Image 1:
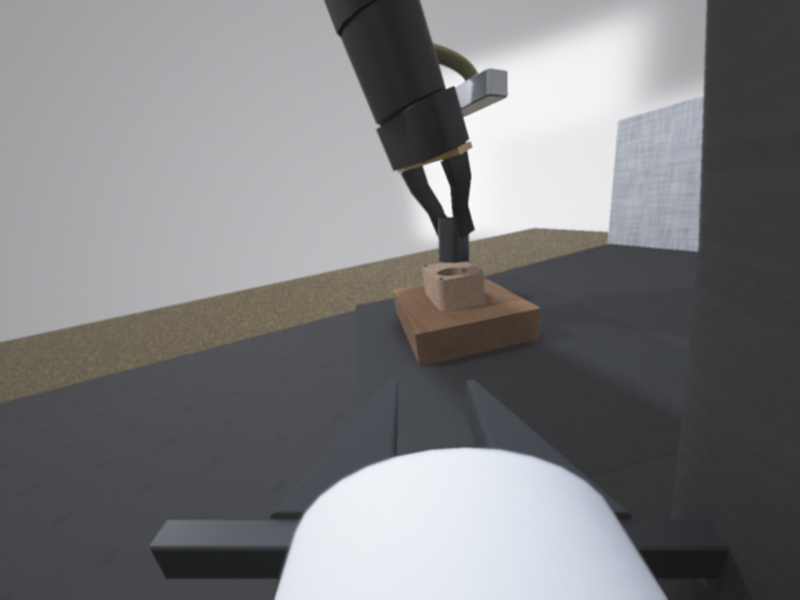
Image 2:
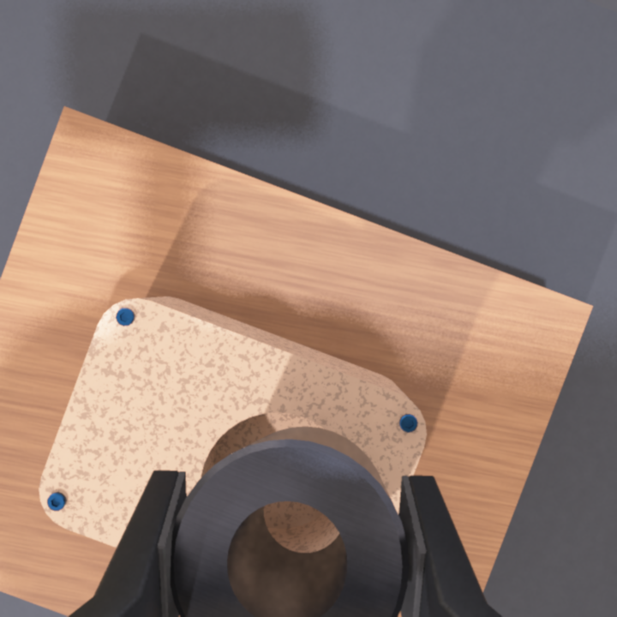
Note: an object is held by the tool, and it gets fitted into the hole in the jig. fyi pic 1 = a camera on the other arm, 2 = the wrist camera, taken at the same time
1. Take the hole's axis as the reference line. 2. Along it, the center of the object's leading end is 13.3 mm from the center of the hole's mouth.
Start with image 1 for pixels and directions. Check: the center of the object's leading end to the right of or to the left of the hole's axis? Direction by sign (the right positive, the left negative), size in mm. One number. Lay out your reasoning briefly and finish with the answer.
Leading end at (453, 261), hole at (451, 271)
Gap along the axis ≈ 13.3 mm
Pushed straight in, it lands at (454, 272)
Its miss has a component of 2.9 px to the right
Scale that way ≈ 0.85 px/mm
Offset = 2.9 / 0.85 = 3.4 mm
Answer: +3.4
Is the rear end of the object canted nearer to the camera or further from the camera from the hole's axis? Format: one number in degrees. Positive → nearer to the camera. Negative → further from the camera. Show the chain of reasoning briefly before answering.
If it were straight, the object would be seen about 77° from end-on
It's seen about 85° from end-on
Its rear end leans 85 - 77 = 8° further from the camera, so its leading end points nearer to the camera
Answer: -8
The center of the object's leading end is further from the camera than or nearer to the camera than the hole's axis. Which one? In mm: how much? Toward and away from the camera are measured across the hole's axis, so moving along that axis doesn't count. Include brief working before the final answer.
Image 1: leading end at (453, 261), hole at (451, 271)
Image 2: leading end at (304, 510), hole at (276, 489)
Let g be the gap along the axis, d the offset away from image 1's camera, and s the offset to the right in image 1
s ≈ 3.4 mm
In image 1 it looks 11.4 mm out along the axis: 0.96 g + 0.26 d = 11.4
In image 2 it looks 6.5 mm across the axis (right is positive): -0.85 d + 0.52 s = 6.5
Solving: g = 13.4 mm, d = -5.6 mm
Answer: Nearer, 5.6 mm
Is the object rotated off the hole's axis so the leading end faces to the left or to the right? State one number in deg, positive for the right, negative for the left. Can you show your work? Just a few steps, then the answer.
Leading end at (453, 261)
30 mm back along its center line: (453, 235)
If it were straight, that would be at (451, 235)
The difference has a component of 2.2 px to the right
At about 0.9 px/mm, that's 2.2 / 0.9 = 2.4 mm
Its rear end leans asin(2.4 / 30) = 5° that way, so its leading end points to the left
Answer: -5
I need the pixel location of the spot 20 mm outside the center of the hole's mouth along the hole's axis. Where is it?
(450, 255)
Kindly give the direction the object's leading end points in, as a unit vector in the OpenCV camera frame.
[0.04, 0.98, 0.20]
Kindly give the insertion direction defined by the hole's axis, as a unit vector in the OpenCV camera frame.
[0.14, 0.94, 0.32]
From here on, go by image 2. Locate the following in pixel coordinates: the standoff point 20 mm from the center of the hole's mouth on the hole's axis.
(273, 516)
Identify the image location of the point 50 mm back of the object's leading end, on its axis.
(287, 563)
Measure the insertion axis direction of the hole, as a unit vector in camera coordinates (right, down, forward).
[0.00, -0.02, 1.00]
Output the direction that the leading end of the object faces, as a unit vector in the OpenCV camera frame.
[0.05, 0.13, 0.99]
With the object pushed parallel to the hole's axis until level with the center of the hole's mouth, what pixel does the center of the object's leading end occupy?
(304, 492)
